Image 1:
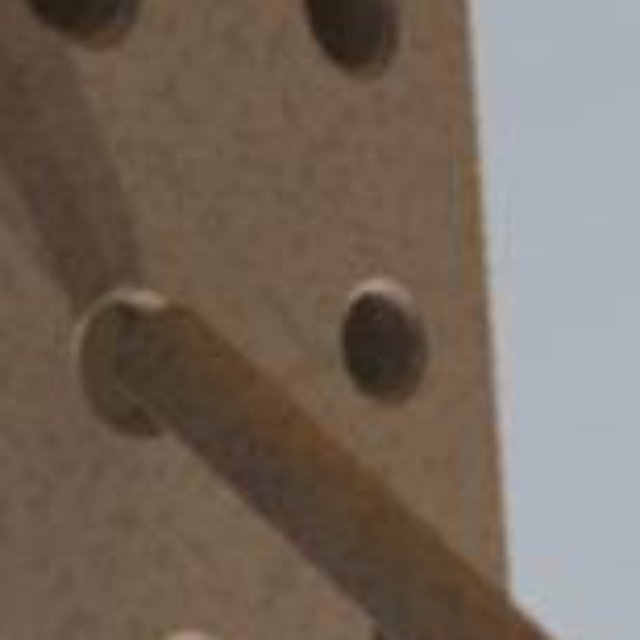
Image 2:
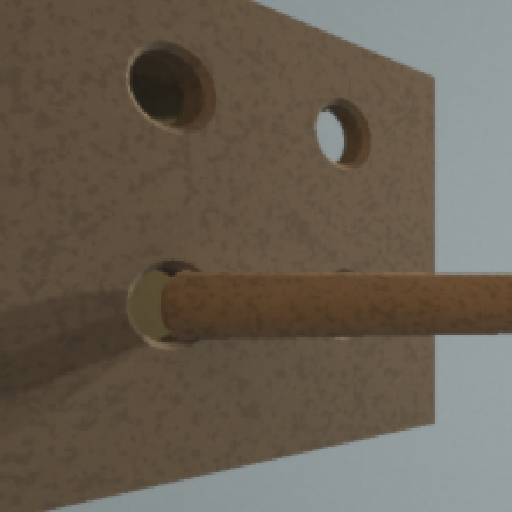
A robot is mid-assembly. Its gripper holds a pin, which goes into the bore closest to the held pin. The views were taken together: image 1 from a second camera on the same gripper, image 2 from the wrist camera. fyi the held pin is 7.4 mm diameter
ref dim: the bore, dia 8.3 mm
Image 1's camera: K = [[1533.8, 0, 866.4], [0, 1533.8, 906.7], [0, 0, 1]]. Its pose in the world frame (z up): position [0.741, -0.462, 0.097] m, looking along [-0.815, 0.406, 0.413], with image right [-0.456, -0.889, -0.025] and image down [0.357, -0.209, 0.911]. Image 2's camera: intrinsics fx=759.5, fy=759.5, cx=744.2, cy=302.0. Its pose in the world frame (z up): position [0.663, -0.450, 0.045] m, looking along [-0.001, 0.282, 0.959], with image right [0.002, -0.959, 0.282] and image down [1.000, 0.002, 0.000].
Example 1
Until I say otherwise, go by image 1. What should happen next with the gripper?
Swing the pin's back end 33° toward the top of the picture and 5° to the near side, pivoting on its tip. Shift the pin 1.5 mm toward the bottom of the picture. Then push it straight in.
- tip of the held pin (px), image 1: (151, 342)
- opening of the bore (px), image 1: (139, 364)
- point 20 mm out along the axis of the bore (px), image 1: (355, 384)
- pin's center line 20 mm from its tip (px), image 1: (353, 529)
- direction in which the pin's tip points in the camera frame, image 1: [-0.73, -0.67, 0.11]
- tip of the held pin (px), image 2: (171, 305)
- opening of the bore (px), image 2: (174, 305)
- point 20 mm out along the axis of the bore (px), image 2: (318, 304)
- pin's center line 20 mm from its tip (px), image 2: (373, 304)
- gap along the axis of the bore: 1.7 mm
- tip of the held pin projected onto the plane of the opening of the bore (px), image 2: (159, 305)
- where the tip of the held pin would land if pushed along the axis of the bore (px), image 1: (134, 340)
